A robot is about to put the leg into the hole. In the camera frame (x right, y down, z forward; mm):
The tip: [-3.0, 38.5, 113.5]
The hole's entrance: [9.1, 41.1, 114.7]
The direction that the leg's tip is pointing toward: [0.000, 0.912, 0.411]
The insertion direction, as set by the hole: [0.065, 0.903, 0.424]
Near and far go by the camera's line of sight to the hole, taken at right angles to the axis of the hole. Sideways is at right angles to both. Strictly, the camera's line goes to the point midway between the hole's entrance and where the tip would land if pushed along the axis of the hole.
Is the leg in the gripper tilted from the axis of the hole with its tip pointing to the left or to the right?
Left
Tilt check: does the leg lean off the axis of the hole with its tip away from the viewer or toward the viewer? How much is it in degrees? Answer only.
1° toward
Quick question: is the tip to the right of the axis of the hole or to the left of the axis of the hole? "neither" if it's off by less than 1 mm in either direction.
Left
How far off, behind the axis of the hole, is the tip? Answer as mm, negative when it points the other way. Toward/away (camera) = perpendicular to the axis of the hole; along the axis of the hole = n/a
0.4
